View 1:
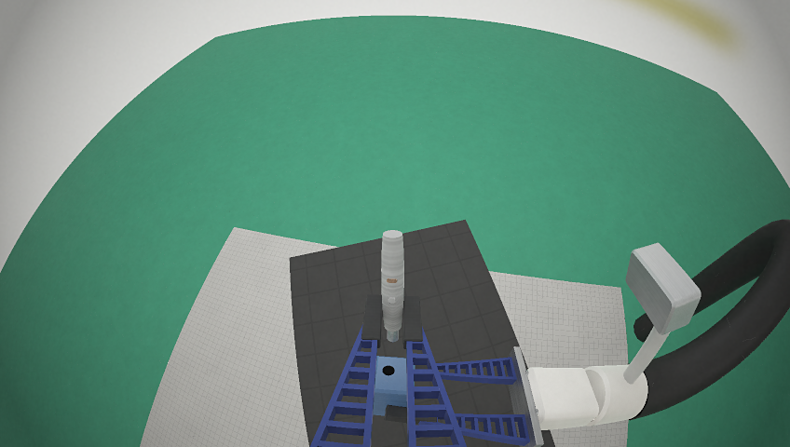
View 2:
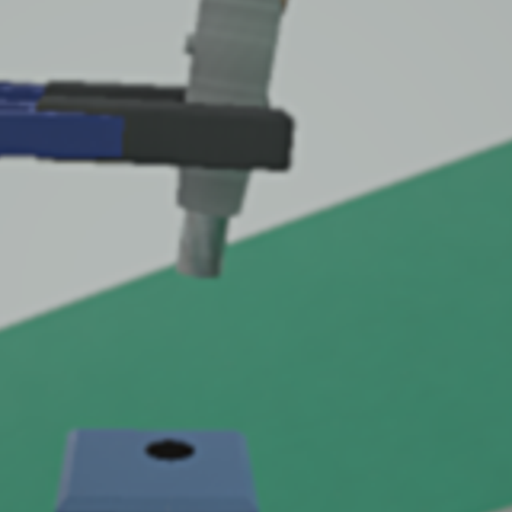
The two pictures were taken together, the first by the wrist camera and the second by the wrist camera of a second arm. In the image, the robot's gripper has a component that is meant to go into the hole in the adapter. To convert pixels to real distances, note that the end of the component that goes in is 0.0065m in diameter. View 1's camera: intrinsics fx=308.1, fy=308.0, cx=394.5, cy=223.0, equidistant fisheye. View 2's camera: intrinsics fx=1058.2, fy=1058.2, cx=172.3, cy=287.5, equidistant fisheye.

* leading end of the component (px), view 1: (392, 338)
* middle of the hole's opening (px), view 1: (388, 370)
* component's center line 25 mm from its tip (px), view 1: (392, 302)
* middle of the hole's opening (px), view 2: (170, 450)
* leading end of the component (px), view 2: (198, 272)
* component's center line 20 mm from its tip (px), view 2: (221, 130)
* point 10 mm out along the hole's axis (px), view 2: (171, 388)
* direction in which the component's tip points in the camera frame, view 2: [-0.15, 0.96, 0.25]
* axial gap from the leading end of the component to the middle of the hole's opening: 28.2 mm
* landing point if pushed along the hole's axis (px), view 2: (192, 455)
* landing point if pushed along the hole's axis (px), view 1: (391, 366)

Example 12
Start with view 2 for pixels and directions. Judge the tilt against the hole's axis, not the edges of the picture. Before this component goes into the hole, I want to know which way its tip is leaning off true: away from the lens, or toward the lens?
Toward the lens

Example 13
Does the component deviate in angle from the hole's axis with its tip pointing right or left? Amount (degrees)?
7 degrees left

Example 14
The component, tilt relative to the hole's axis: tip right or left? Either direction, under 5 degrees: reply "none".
left

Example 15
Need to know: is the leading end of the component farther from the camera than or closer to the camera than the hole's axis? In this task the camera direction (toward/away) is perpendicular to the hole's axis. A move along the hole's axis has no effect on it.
closer

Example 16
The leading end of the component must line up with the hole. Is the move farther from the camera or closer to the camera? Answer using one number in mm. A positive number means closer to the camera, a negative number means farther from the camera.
-1.5

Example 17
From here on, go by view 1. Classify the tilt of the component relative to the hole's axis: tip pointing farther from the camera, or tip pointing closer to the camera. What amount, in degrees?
8 degrees closer

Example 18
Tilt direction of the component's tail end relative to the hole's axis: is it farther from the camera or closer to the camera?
farther
